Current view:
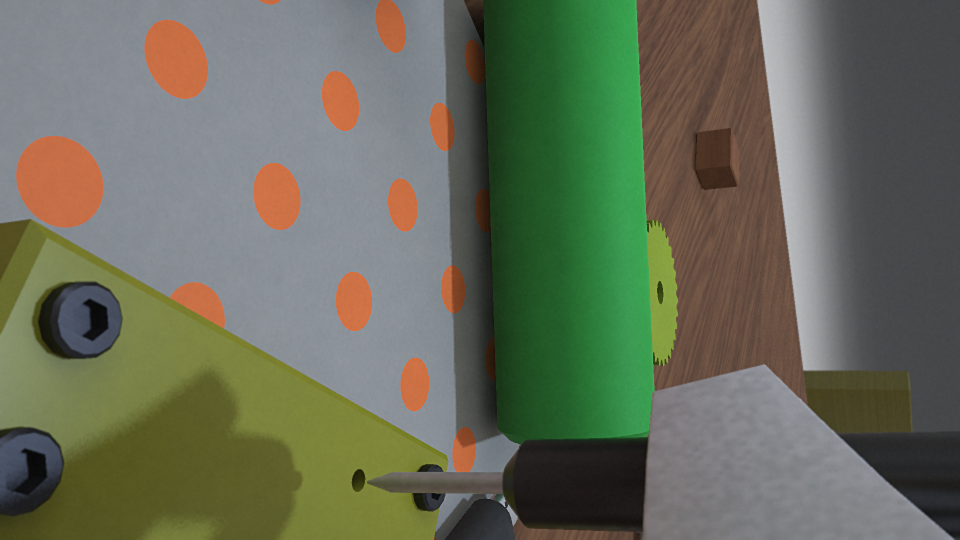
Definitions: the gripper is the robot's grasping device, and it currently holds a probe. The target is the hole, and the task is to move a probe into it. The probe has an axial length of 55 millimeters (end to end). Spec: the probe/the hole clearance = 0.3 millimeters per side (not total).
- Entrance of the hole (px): (358, 480)
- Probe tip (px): (367, 482)
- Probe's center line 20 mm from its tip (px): (562, 483)
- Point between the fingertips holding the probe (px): (721, 440)
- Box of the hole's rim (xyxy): [351, 469, 365, 492]
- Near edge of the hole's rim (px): (351, 479)
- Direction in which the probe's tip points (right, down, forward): [-0.90, 0.12, 0.43]
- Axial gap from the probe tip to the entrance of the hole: 6.5 mm
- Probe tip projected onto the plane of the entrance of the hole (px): (314, 477)
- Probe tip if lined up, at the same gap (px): (408, 485)

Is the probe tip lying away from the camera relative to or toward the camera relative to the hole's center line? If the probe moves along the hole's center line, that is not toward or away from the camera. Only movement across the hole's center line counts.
Toward

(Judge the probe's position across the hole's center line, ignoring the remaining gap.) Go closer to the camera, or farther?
Farther.

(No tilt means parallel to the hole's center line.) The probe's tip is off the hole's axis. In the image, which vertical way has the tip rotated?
Down

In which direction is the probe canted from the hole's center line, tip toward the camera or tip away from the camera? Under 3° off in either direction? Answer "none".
none
